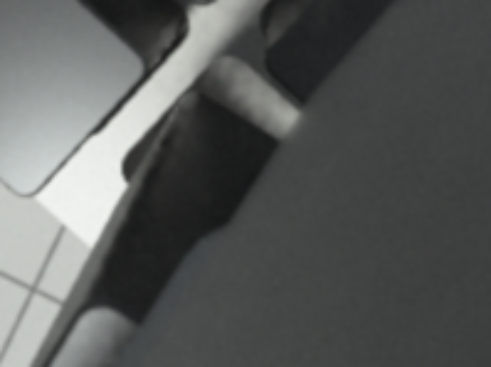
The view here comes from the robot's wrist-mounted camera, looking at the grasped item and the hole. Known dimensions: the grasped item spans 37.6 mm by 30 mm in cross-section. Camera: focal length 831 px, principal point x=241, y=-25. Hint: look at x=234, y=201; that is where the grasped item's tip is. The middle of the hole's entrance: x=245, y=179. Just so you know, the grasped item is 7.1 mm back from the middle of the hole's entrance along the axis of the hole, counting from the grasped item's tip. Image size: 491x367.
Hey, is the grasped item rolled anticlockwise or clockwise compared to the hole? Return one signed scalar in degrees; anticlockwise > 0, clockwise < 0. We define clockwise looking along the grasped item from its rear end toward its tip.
11.1
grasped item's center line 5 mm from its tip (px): x=232, y=212
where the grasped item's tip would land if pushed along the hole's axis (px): x=236, y=188
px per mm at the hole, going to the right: 5.1
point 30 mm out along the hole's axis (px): x=236, y=245
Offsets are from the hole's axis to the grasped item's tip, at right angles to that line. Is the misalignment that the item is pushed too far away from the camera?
Yes
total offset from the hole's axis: 2.5 mm
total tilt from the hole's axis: 0.0°
